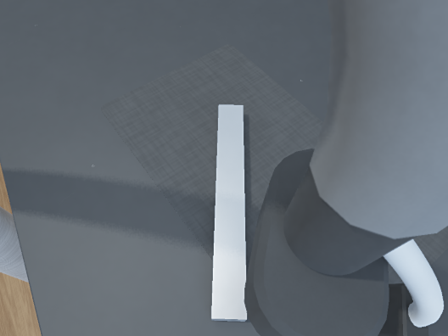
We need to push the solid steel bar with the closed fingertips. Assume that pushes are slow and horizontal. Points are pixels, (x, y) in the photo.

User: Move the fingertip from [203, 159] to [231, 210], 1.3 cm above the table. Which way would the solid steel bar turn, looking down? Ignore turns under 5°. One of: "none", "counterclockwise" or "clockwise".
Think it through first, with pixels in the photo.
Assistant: In the photo, it goes mostly down.
The center of mass is at [229, 196].
The push's line passes through the center of mass.
Pushing down, through the center of mass, slides it with almost no turn.
Answer: none
